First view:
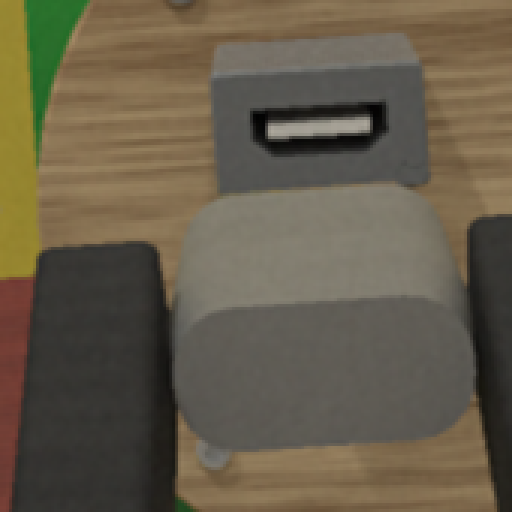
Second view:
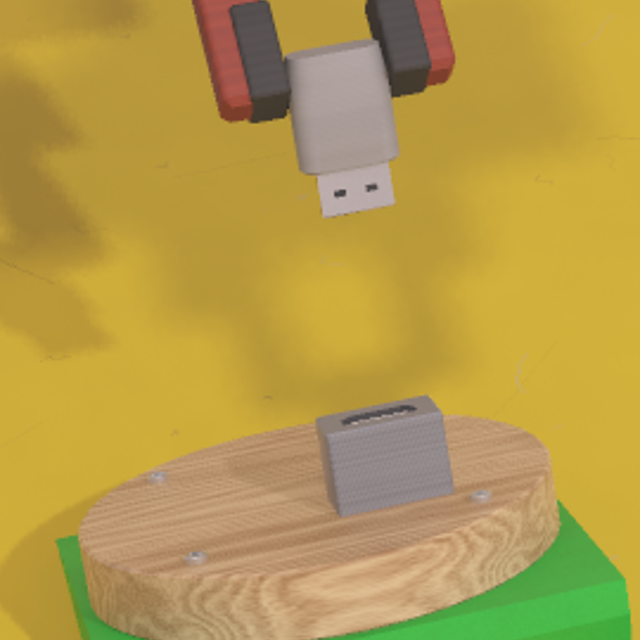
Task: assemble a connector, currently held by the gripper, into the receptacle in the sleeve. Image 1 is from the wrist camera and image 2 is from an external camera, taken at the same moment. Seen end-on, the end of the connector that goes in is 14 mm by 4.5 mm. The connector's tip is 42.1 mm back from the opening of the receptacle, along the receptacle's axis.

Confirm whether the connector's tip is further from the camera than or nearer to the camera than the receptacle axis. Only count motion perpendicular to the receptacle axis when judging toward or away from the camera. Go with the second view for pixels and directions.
Nearer
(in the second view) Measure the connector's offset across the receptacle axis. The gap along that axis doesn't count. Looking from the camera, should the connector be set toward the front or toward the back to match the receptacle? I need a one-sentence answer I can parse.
It should be set toward the back.
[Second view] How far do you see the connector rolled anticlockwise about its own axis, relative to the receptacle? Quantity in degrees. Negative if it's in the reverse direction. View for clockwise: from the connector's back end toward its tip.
+1
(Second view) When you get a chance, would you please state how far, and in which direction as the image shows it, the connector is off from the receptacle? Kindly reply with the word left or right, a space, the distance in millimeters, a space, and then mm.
right 2 mm
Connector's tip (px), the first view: (310, 214)
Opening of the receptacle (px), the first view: (319, 129)
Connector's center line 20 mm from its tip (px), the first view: (317, 303)
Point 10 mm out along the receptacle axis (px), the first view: (322, 153)
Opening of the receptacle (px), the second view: (378, 414)
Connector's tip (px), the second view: (357, 209)
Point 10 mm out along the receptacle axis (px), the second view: (370, 365)
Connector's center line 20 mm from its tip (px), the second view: (341, 108)
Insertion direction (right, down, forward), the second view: [0.12, 0.96, 0.26]
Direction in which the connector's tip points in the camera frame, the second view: [0.12, 0.96, 0.26]
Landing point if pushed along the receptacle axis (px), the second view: (390, 417)
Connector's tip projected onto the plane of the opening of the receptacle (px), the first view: (300, 98)
